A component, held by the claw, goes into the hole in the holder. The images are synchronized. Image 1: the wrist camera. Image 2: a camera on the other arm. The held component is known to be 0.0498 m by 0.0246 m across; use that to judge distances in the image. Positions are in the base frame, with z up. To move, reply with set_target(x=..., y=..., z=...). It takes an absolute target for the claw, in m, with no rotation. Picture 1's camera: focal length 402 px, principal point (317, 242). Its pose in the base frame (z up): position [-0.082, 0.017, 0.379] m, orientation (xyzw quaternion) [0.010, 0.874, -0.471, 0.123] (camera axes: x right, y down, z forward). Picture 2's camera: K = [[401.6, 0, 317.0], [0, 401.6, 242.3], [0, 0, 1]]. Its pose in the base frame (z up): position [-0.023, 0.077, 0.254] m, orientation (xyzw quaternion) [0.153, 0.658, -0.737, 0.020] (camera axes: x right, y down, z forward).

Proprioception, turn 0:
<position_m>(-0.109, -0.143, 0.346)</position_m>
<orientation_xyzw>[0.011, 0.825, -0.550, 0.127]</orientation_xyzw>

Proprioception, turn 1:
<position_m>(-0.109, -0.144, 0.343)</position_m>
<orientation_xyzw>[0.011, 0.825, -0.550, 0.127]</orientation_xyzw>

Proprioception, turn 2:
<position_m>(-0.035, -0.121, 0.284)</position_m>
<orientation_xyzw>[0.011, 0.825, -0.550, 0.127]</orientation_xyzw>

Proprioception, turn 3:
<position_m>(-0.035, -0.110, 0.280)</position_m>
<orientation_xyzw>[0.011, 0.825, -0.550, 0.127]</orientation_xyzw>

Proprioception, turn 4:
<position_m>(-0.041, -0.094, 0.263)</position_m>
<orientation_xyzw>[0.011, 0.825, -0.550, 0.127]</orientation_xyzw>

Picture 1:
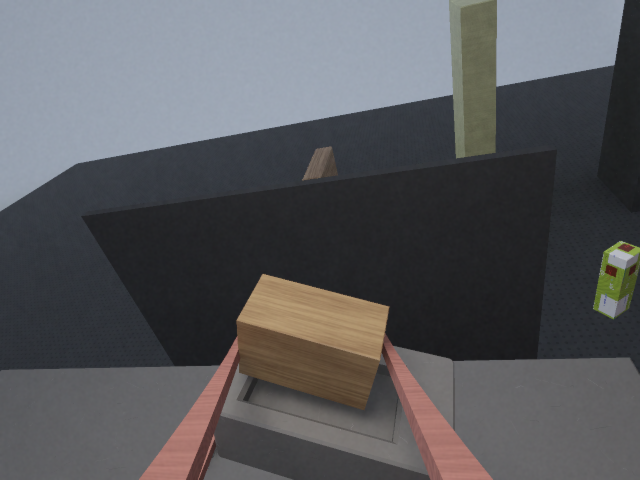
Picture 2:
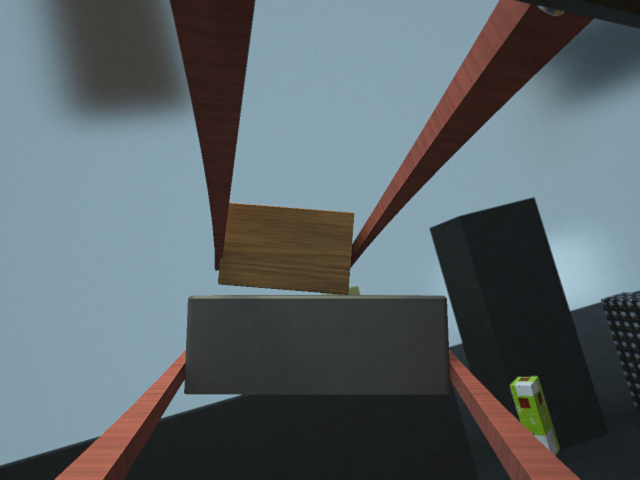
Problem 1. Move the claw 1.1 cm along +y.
set_target(x=-0.041, y=-0.083, z=0.263)
